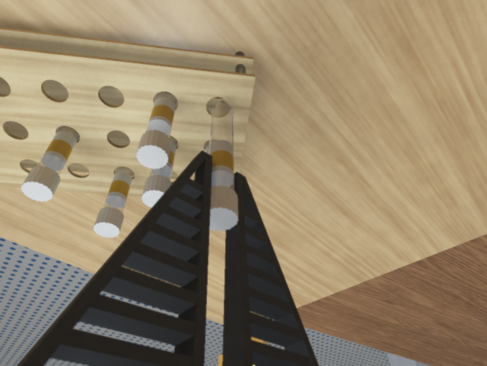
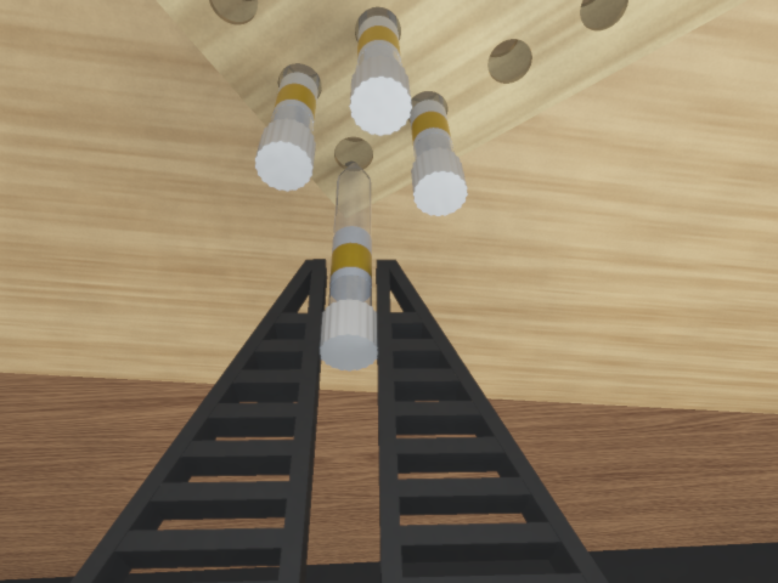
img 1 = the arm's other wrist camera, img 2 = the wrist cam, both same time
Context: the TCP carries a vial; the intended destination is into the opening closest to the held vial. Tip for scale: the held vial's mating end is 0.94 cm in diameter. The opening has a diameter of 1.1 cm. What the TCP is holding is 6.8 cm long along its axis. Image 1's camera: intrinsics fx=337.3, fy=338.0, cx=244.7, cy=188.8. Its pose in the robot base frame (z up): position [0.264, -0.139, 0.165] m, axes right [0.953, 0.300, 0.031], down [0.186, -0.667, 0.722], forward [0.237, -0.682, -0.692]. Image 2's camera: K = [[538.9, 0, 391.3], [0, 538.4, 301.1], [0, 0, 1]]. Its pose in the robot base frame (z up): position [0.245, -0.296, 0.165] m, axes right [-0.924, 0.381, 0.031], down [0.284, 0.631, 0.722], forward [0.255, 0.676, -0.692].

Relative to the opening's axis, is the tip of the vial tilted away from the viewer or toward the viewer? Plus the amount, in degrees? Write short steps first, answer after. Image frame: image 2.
Tip at (354,166)
50 mm back along its center line: (350,289)
If it were straight, that would be at (350,289)
The difference has a component of 0.0 px away from the viewer
At about 3.19 px/mm, that's 0.0 / 3.19 = 0.0 mm
Its back end leans asin(0.0 / 50) = 0° that way
Answer: 0°
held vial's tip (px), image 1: (222,102)
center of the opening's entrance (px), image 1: (218,107)
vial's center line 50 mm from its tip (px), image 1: (220,179)
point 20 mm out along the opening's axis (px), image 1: (216,134)
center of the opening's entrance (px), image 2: (353,154)
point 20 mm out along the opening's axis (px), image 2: (352,196)
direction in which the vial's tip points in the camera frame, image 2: [-0.03, -0.72, 0.69]
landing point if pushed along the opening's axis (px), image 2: (354,165)
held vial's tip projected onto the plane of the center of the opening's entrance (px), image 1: (222,102)
